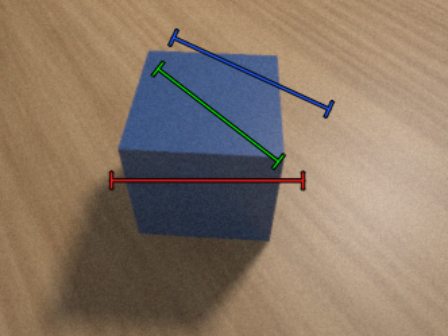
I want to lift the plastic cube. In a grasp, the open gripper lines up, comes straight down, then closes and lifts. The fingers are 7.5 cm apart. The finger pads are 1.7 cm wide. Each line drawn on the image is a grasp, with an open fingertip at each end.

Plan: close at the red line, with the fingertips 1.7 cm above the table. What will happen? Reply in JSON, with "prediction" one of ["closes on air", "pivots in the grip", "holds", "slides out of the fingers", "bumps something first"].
{"prediction": "holds"}
